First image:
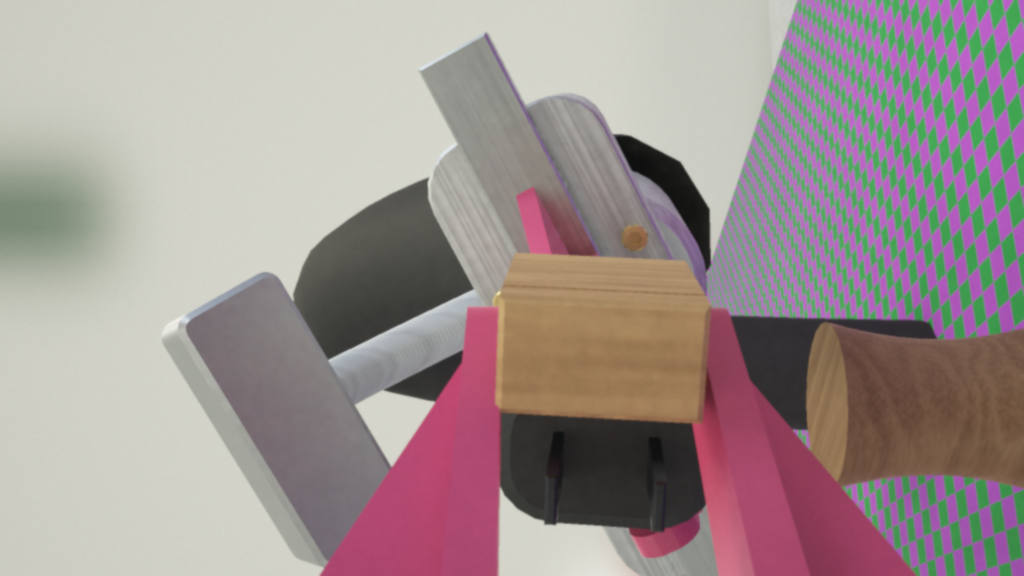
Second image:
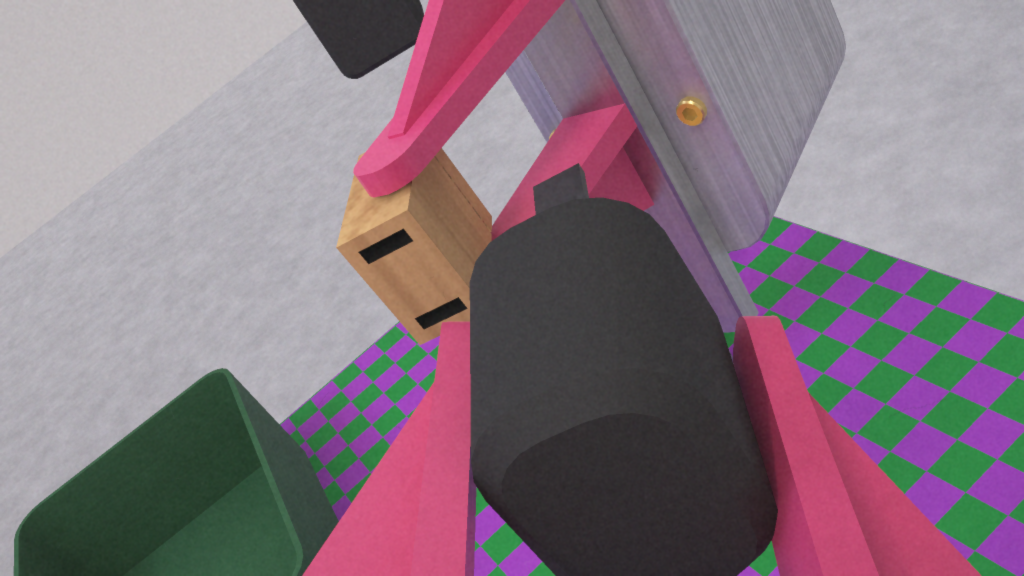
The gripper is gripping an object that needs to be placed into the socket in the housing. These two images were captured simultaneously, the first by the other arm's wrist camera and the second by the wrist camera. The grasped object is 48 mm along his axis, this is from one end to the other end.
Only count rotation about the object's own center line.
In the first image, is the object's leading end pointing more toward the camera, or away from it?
toward

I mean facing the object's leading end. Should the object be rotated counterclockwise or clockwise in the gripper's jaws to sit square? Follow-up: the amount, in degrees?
counterclockwise, 30°
